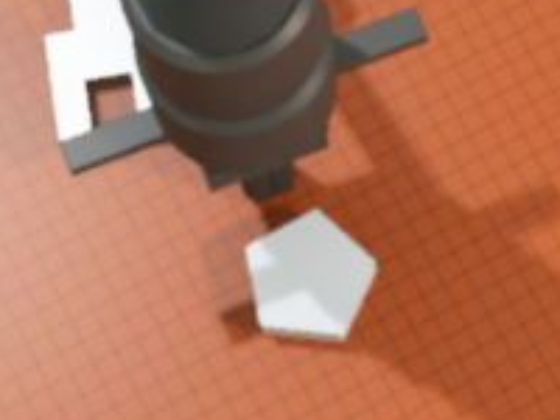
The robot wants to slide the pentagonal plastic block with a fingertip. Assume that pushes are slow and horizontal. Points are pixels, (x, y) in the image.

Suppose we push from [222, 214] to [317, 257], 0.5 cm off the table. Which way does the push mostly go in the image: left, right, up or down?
right

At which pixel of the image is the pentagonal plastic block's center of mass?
[309, 279]

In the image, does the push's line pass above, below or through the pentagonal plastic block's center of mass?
Above it

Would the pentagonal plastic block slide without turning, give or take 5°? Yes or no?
No
